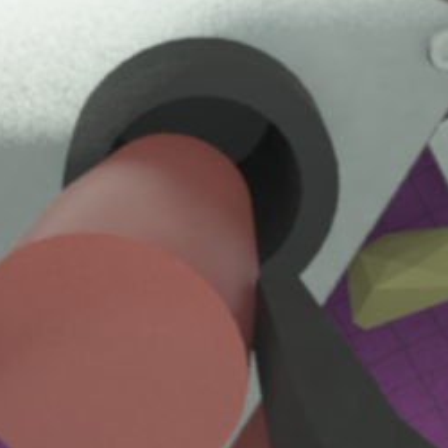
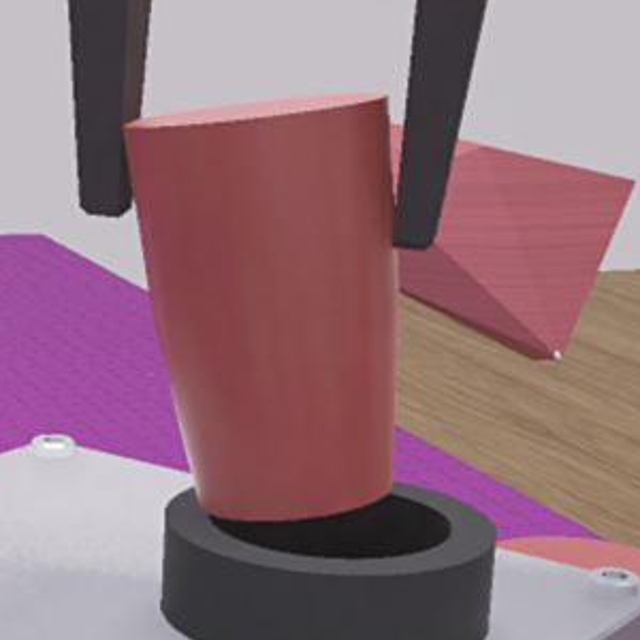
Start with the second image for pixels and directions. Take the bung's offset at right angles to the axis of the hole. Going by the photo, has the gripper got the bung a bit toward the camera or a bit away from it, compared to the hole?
A bit toward the camera, 1.0 mm.
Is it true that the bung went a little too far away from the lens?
No
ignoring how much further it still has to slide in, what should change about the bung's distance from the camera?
make it farther
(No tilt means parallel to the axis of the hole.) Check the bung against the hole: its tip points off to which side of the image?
Right
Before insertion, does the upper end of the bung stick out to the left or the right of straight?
left
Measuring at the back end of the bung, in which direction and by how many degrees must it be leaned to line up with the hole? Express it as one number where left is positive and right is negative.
-9°
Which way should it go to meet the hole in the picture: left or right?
Right
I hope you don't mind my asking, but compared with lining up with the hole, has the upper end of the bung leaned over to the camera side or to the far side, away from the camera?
Far side
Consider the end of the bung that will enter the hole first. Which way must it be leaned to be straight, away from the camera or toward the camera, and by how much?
Away from the camera, 2°
